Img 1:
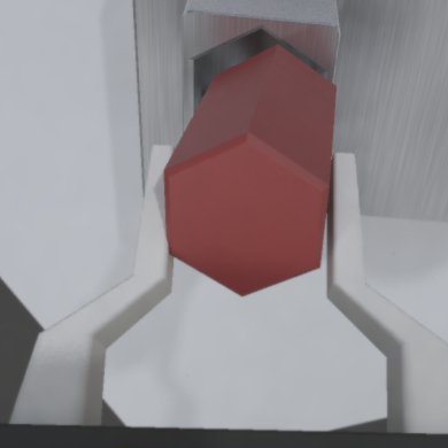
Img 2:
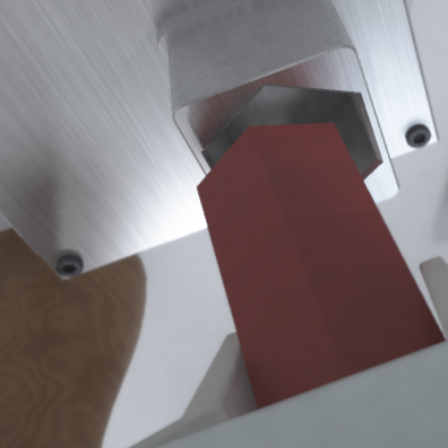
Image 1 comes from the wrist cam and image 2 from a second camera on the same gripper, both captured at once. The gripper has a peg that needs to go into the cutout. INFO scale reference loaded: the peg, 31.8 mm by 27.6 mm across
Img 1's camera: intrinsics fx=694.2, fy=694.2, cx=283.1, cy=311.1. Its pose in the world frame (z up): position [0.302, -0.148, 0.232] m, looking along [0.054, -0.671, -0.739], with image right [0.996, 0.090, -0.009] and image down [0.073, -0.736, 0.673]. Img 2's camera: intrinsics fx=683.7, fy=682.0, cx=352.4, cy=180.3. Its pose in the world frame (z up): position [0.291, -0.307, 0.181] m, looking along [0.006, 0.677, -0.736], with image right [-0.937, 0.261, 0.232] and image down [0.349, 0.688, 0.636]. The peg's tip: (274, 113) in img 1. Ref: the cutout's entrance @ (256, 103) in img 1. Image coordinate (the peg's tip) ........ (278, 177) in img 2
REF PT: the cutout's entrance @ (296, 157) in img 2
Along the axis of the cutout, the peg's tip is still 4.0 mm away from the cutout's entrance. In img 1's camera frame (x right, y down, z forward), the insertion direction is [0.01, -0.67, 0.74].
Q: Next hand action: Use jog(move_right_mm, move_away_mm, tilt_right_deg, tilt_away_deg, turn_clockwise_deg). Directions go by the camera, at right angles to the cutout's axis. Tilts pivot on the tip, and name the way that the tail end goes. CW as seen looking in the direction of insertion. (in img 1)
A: jog(-4.4, -0.2, 5, 6, 2)
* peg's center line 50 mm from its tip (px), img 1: (247, 212)
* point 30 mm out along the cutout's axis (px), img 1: (250, 169)
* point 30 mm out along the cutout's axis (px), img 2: (327, 268)
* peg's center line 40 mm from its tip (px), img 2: (348, 352)
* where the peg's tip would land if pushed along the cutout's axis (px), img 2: (275, 164)
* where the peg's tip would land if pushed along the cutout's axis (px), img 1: (274, 105)
